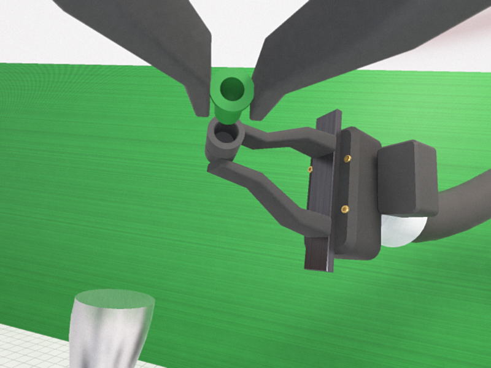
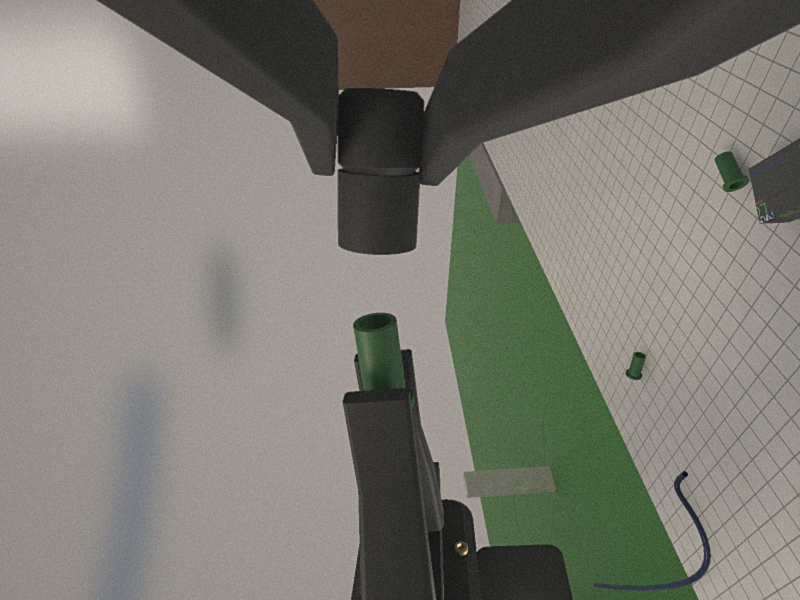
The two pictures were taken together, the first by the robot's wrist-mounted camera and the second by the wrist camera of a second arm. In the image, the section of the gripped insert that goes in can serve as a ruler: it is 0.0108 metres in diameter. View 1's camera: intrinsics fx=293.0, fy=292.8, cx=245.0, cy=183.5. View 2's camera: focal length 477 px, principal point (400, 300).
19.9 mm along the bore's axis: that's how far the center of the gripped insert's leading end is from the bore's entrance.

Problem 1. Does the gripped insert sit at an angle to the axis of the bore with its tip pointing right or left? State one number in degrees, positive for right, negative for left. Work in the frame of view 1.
+1

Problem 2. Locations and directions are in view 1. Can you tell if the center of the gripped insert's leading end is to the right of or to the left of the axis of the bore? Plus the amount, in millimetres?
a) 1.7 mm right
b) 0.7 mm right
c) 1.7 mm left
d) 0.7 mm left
c

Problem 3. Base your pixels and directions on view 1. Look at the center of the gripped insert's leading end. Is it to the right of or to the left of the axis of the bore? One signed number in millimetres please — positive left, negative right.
+1.7

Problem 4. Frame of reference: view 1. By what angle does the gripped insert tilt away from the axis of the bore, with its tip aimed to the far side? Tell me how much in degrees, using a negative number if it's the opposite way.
+9

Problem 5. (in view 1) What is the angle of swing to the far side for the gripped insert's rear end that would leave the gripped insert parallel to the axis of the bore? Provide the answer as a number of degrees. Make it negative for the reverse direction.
+9
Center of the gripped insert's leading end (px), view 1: (227, 111)
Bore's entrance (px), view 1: (226, 131)
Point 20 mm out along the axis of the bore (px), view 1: (231, 112)
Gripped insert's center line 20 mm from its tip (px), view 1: (231, 93)
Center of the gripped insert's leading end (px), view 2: (374, 322)
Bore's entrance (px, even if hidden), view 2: (377, 244)
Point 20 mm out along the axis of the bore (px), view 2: (375, 325)
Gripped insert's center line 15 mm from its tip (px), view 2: (382, 374)
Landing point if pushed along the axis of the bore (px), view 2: (376, 242)
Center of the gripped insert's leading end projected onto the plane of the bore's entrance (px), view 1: (222, 130)

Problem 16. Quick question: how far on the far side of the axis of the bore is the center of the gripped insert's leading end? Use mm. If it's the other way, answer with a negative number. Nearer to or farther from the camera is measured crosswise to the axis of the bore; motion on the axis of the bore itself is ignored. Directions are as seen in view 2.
+1.6
